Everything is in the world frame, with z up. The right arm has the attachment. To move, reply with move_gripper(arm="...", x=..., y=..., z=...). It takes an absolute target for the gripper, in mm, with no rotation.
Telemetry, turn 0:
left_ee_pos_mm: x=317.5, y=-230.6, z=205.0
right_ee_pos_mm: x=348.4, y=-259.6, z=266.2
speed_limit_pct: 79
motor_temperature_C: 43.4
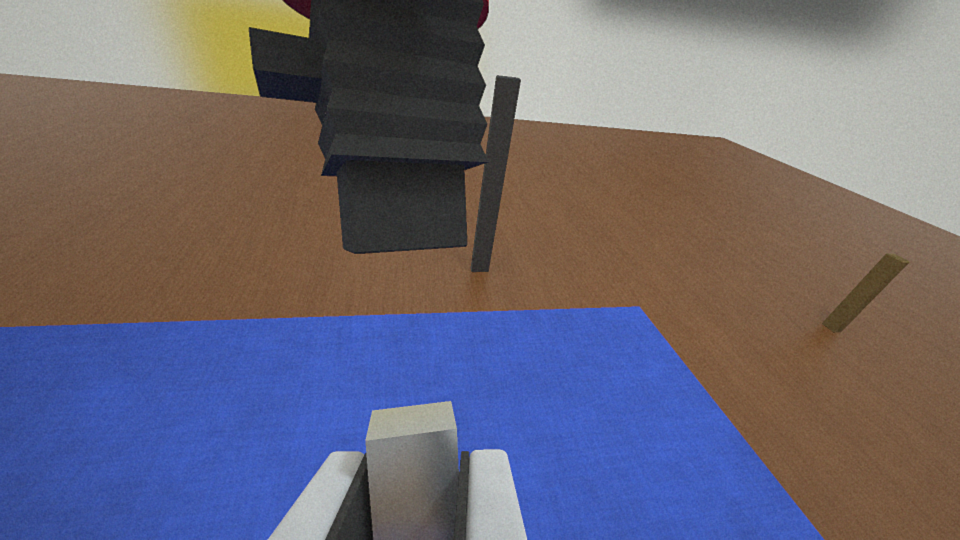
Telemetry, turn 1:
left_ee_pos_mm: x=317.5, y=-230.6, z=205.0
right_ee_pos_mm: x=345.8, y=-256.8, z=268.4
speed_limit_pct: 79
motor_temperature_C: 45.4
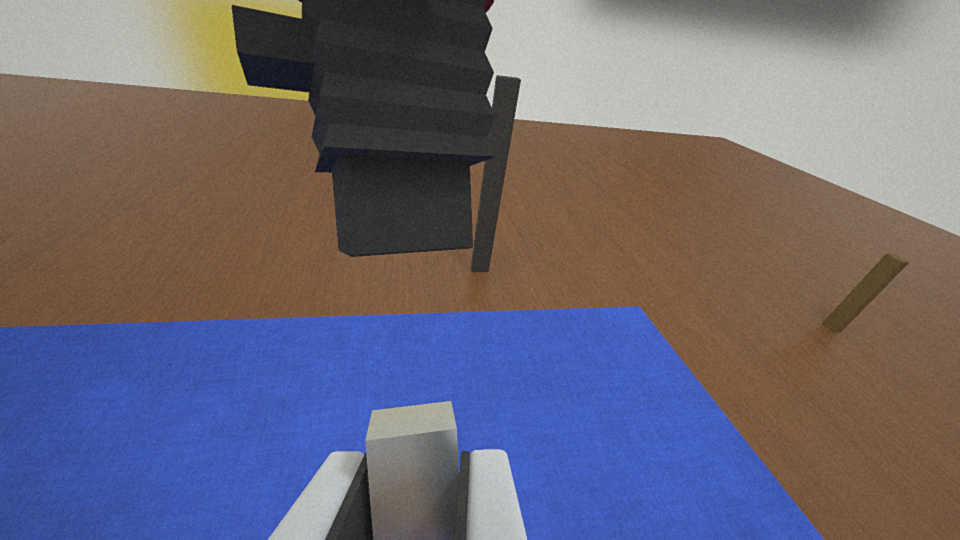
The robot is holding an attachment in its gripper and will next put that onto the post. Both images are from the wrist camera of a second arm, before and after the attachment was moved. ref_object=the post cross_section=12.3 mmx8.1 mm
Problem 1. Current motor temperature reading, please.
45.4 C
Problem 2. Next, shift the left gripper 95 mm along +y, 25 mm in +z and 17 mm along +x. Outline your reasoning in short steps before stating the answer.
Now at x=317.5, y=-230.6, z=205.0
Move by x=17.0, y=95.0, z=25.0
x: 317.5 + 17.0 = 334.5
y: -230.6 + 95.0 = -135.6
z: 205.0 + 25.0 = 230.0
=> move_gripper(arm="left", x=334.5, y=-135.6, z=230.0)
